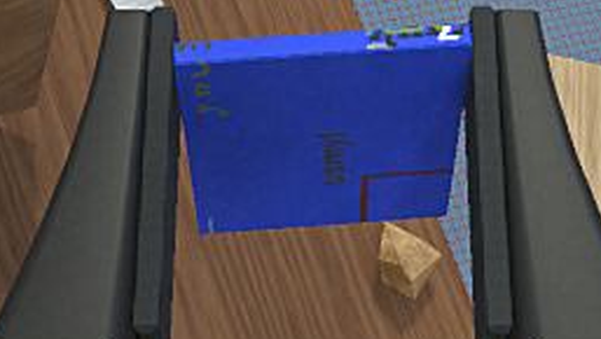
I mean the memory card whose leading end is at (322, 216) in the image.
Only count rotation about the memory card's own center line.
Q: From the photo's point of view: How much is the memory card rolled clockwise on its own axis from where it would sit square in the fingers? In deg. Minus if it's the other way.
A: -5
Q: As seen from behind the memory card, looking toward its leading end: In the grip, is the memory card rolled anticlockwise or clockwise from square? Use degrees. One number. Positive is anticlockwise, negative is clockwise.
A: 5
